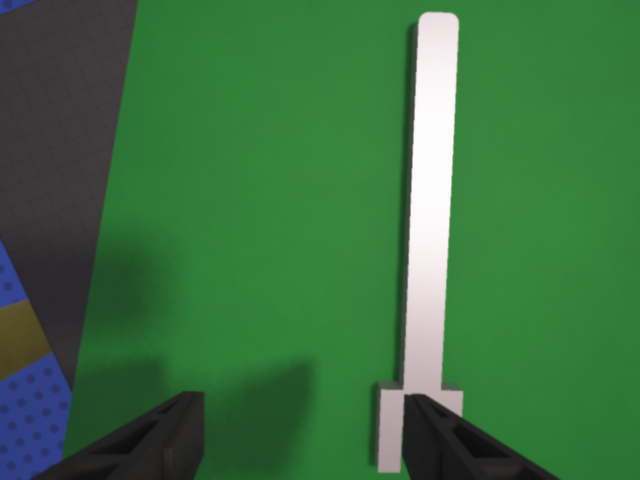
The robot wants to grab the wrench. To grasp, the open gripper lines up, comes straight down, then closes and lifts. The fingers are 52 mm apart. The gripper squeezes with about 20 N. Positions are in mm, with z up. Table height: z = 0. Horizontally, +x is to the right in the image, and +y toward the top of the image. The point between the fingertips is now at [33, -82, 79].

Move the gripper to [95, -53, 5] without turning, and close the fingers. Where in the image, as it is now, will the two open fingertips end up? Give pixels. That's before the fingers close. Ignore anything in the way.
[390, 271] and [509, 273]

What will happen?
It's held firmly, and lifts cleanly.

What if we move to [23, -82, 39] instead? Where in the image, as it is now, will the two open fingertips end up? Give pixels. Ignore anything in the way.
[202, 367] and [349, 369]

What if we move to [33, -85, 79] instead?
[205, 434] and [402, 436]

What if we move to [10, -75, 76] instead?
[121, 393] and [316, 396]

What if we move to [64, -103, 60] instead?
[322, 457] and [487, 459]
